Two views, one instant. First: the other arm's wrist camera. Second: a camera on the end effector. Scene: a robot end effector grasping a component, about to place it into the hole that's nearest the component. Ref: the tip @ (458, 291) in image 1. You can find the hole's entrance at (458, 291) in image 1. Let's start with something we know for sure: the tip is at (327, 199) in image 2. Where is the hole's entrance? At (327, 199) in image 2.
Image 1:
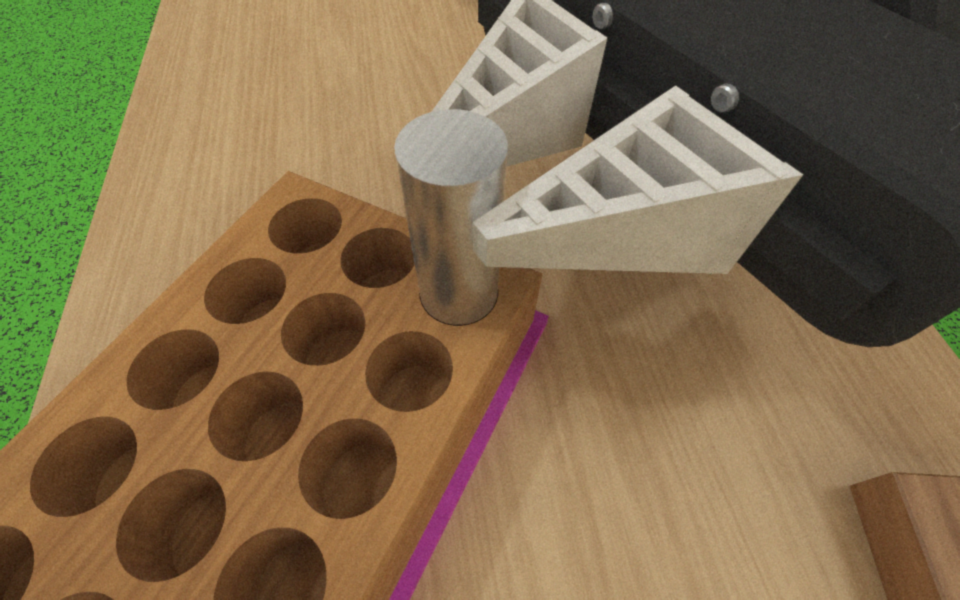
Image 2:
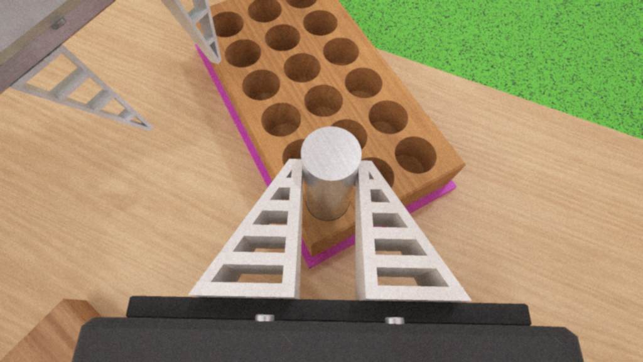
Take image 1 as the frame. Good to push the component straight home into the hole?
Yes. It's lined up and straight, so push it straight in.
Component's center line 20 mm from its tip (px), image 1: (456, 240)
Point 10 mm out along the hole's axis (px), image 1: (457, 267)
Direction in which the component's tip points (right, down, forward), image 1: [-0.01, 0.53, 0.85]
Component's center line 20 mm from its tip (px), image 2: (328, 182)
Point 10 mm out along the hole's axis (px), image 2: (328, 191)
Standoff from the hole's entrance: 0.0002 m
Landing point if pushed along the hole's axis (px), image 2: (327, 199)
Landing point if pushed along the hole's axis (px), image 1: (458, 291)

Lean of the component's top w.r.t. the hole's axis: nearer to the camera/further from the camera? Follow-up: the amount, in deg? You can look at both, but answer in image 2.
0°
